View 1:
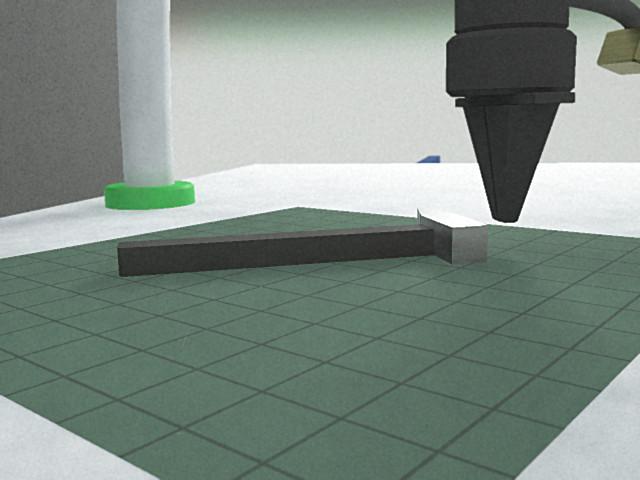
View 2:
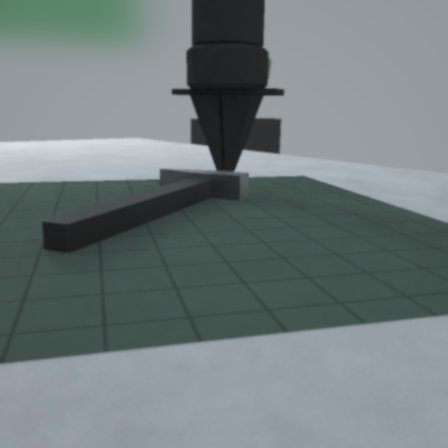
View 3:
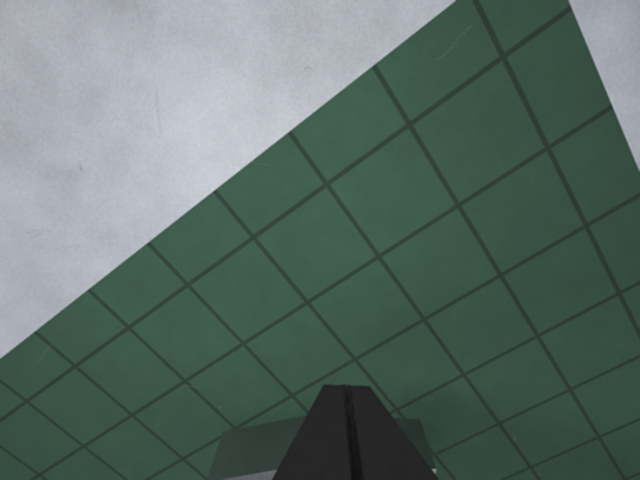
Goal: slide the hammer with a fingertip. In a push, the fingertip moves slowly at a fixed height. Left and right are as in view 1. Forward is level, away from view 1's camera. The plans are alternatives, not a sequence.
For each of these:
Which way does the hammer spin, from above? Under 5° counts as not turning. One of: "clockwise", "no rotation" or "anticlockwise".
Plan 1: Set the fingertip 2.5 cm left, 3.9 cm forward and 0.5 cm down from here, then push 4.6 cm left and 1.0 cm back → anticlockwise
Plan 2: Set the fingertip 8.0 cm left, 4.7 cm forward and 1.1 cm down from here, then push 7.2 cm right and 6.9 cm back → clockwise
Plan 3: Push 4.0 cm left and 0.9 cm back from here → no rotation
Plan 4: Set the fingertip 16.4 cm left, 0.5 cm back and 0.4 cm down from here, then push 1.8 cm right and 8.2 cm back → anticlockwise
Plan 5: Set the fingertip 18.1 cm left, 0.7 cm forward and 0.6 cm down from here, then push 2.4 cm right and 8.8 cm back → anticlockwise
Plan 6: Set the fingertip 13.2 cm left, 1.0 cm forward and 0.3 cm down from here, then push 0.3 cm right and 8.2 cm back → anticlockwise
